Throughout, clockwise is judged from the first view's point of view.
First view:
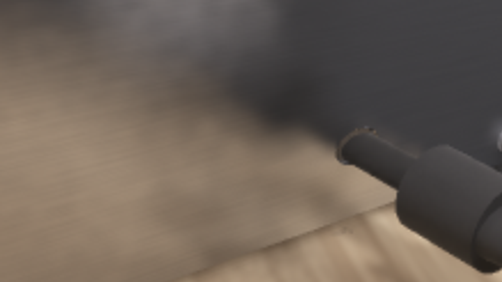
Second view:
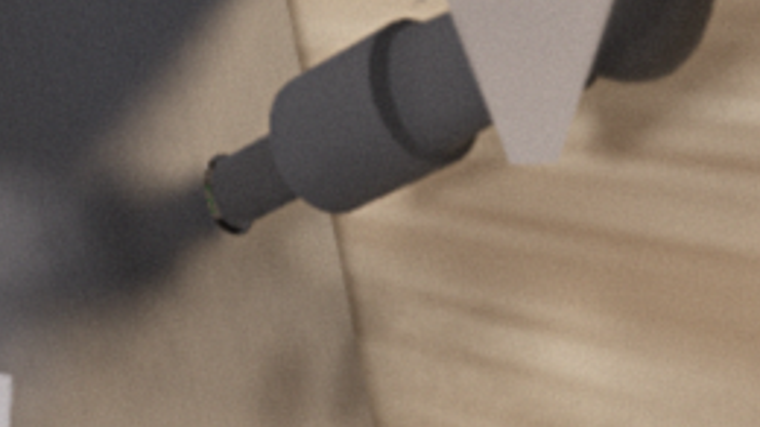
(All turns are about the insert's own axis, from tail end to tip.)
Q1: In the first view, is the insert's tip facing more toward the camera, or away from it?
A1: Away
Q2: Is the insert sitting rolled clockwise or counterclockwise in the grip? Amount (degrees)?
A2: 16° counterclockwise
